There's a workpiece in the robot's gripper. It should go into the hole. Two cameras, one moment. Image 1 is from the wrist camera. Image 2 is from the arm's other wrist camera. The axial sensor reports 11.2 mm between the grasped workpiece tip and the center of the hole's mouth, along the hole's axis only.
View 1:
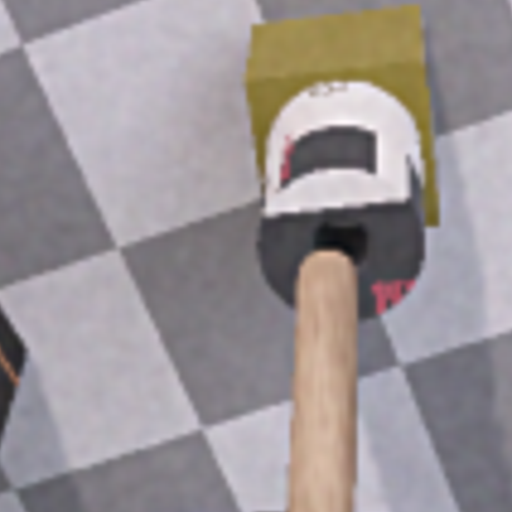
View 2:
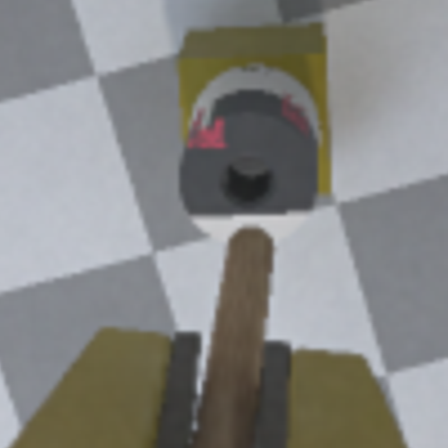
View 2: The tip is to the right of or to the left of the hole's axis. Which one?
right
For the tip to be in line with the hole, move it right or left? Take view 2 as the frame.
left
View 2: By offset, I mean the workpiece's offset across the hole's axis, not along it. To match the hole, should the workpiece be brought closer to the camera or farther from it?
Closer
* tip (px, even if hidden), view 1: (327, 274)
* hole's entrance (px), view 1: (341, 247)
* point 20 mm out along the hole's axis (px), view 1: (337, 363)
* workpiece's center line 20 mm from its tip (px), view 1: (323, 407)
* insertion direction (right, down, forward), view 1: [0.03, -0.57, 0.82]
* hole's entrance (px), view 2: (248, 180)
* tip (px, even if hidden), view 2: (251, 246)
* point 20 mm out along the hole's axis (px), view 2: (239, 246)
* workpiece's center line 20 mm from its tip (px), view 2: (240, 319)
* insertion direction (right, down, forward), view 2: [0.07, -0.20, 0.98]
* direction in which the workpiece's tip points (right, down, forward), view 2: [0.08, -0.19, 0.98]
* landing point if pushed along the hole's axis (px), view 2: (255, 210)
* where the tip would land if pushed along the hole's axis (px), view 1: (330, 213)
